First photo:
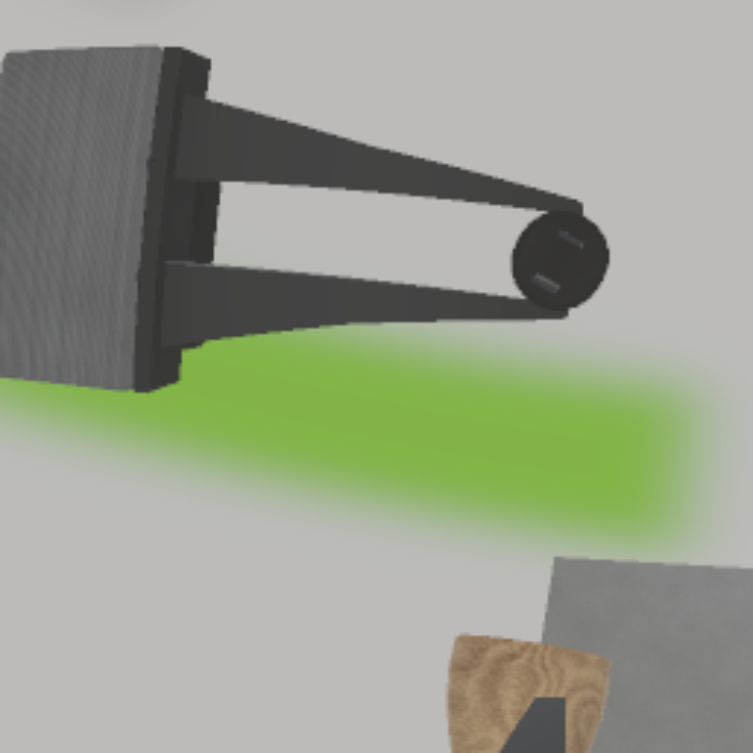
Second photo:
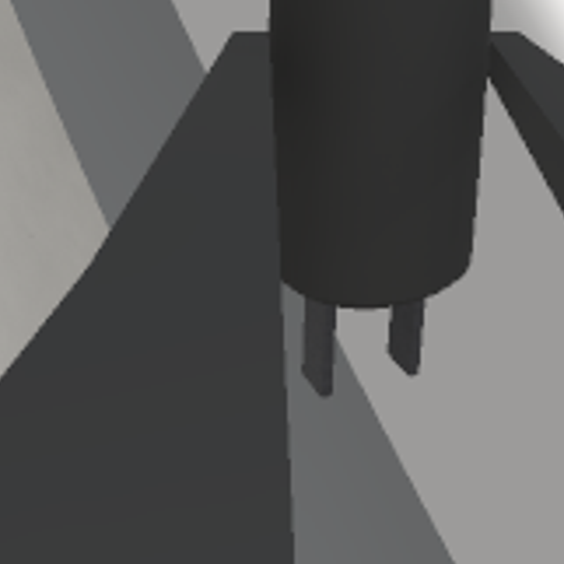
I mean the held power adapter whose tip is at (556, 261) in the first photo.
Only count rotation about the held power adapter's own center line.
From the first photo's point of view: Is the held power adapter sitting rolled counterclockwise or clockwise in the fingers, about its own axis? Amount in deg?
21 deg clockwise

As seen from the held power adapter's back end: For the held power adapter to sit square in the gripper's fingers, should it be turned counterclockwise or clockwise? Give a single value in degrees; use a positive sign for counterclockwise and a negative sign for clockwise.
-21

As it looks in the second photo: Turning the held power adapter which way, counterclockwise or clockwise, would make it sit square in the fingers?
clockwise
